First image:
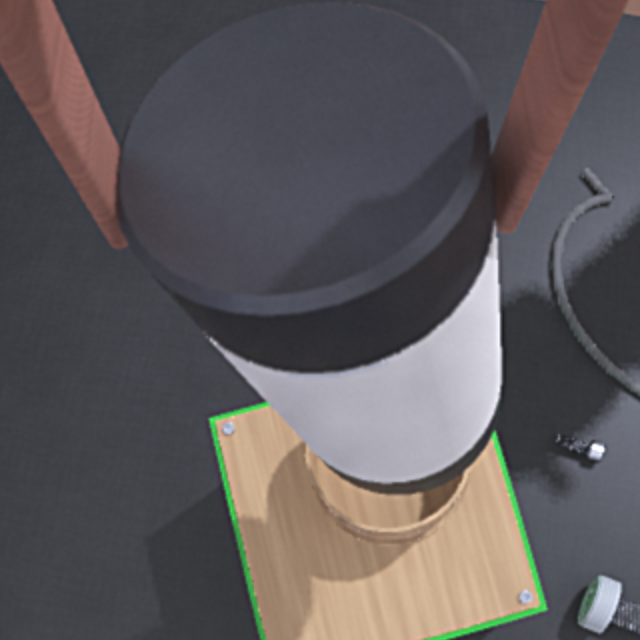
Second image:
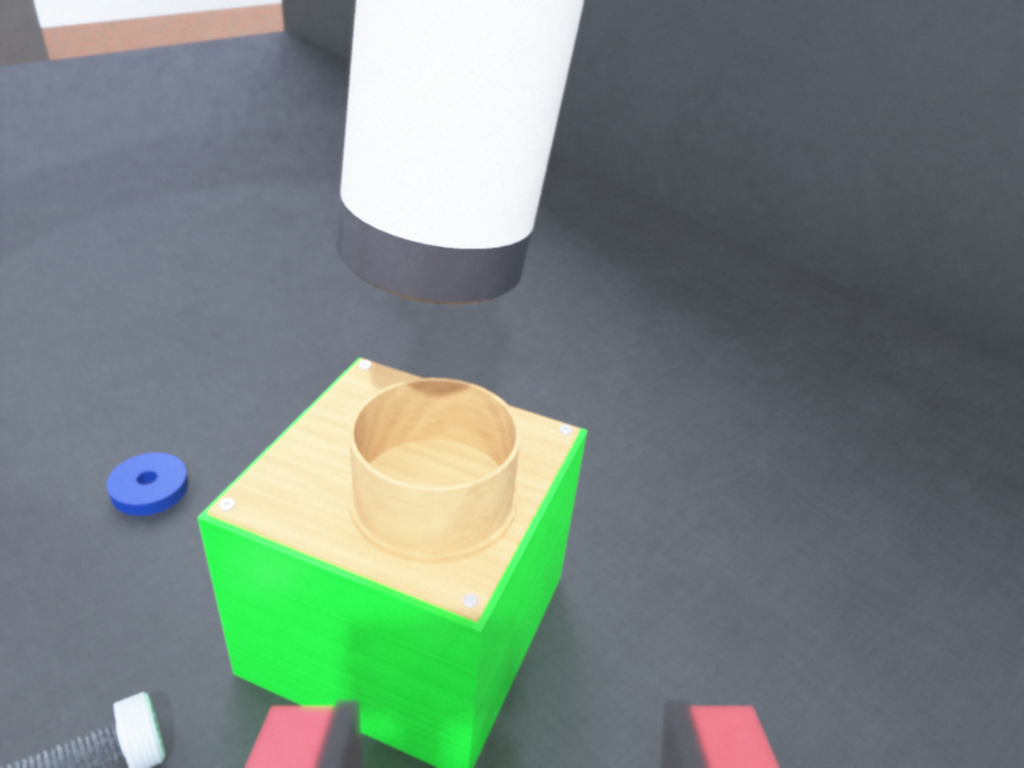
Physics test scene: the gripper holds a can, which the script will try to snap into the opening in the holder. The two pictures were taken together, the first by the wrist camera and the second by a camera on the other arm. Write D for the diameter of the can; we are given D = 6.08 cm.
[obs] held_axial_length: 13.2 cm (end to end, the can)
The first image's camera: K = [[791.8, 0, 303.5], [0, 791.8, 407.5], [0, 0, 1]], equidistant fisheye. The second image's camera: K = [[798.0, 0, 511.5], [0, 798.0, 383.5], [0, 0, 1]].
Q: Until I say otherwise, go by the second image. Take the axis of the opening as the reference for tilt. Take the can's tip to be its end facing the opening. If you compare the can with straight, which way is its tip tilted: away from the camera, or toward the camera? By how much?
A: Toward the camera, 3 degrees
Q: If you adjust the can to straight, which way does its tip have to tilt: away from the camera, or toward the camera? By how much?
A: Away from the camera, 3 degrees
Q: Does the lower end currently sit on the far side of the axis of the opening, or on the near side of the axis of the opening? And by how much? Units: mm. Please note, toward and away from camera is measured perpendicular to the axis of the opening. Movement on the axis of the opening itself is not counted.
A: near side, 3.5 mm
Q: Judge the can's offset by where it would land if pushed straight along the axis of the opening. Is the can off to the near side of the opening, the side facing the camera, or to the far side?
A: near
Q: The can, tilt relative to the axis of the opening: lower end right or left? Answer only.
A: left
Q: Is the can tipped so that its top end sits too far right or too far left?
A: right
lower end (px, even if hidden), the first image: (400, 397)
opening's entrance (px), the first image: (388, 448)
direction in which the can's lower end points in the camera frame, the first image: [0.24, 0.30, 0.92]
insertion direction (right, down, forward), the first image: [0.12, 0.25, 0.96]
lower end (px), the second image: (430, 261)
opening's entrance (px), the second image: (435, 429)
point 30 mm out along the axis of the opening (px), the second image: (437, 367)
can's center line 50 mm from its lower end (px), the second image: (453, 109)
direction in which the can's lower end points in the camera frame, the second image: [-0.19, 0.82, 0.54]
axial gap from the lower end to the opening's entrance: 76.1 mm
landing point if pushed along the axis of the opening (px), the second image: (426, 435)
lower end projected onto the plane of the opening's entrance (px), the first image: (401, 448)
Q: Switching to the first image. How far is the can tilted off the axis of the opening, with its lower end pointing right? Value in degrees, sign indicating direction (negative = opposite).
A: 7
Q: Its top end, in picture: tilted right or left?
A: left
